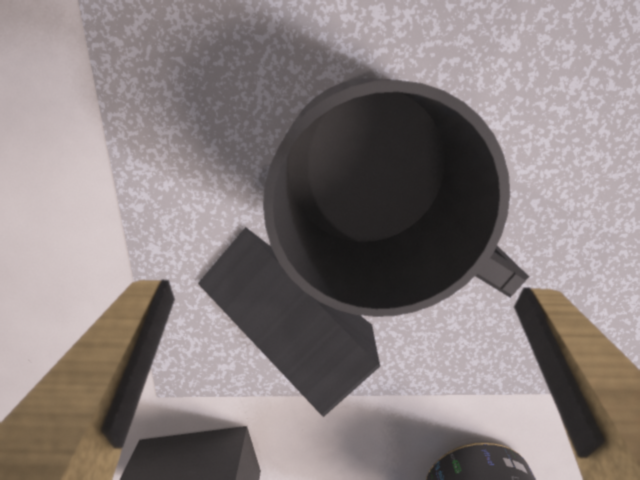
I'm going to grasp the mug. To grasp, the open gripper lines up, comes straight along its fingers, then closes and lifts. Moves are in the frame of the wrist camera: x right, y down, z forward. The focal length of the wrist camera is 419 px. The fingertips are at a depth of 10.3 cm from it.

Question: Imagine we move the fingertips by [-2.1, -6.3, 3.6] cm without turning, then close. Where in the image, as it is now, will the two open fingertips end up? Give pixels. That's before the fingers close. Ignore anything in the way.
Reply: [146, 85] and [402, 91]

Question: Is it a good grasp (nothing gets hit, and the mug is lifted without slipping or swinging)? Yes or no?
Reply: No

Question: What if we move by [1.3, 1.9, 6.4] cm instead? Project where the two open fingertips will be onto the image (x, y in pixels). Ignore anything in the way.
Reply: [262, 318] and [474, 322]

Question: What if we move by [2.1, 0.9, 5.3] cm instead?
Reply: [279, 296] and [506, 301]

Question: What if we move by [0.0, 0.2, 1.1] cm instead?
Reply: [186, 290] and [499, 297]

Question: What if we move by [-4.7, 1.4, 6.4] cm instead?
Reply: [110, 305] and [323, 310]

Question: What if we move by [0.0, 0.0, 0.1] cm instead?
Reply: [174, 288] and [515, 295]

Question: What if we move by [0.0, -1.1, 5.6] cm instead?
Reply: [224, 241] and [448, 246]

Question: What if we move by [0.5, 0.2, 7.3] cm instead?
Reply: [245, 273] and [447, 277]
